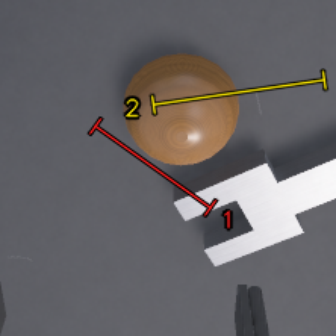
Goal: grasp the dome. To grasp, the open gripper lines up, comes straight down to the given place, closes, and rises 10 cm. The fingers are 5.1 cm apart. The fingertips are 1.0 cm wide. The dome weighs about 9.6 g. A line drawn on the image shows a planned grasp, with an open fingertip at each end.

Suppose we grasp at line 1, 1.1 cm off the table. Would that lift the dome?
No
